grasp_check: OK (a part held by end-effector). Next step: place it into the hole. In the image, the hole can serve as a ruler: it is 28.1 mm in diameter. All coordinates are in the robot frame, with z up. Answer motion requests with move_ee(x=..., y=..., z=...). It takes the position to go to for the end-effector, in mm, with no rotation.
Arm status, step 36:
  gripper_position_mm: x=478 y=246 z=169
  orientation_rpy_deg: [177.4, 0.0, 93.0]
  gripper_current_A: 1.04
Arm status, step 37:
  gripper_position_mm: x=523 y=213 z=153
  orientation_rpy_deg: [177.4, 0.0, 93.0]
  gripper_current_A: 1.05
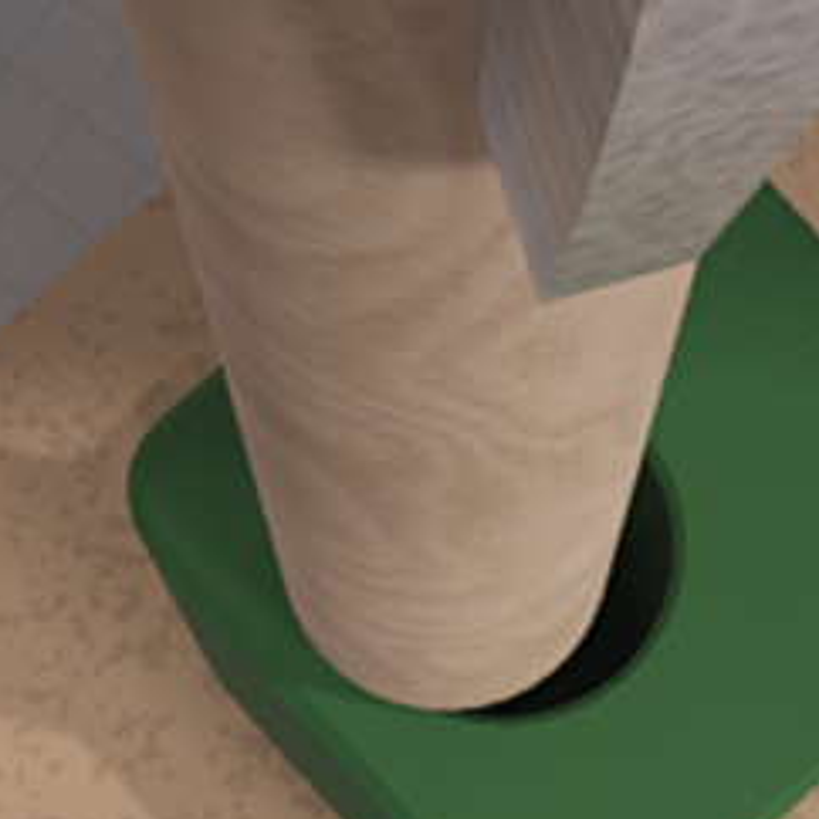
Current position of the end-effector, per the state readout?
x=523 y=213 z=153
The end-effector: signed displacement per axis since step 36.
x=45 y=-33 z=-16
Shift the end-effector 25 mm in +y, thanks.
move_ee(x=523, y=238, z=153)
